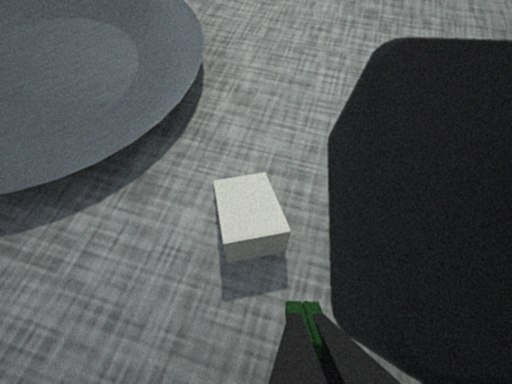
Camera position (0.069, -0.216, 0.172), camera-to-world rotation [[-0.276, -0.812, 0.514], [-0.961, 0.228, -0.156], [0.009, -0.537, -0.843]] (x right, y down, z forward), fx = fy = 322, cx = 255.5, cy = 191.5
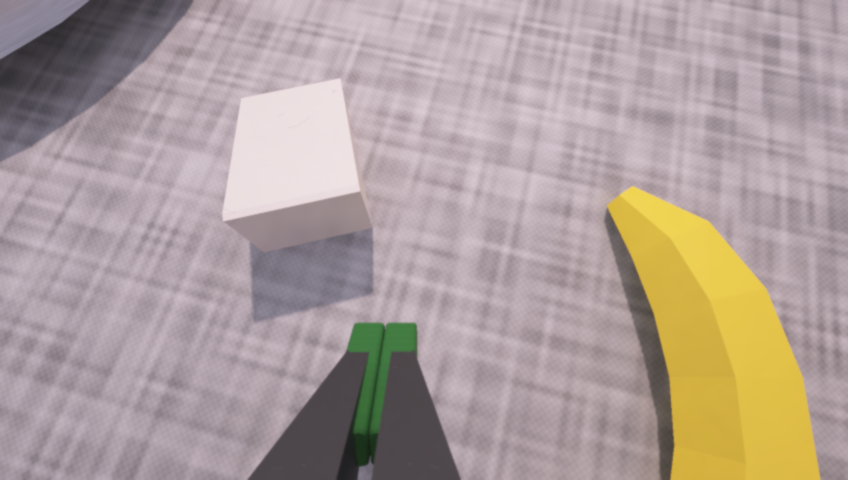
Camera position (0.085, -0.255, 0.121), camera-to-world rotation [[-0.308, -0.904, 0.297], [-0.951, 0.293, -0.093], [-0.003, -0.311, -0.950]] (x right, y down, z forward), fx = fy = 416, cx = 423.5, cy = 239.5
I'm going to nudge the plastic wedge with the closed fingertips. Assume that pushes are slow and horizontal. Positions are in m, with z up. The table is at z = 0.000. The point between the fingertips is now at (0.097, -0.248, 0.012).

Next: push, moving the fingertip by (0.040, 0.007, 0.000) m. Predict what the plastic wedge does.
It slides along with almost no turn.
